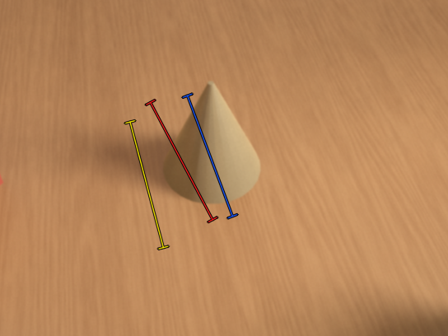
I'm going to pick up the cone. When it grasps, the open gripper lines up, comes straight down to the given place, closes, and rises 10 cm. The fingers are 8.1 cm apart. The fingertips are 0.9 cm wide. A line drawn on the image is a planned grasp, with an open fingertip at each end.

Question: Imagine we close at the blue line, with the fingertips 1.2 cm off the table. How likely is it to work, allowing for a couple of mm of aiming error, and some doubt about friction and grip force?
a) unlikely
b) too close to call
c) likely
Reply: c
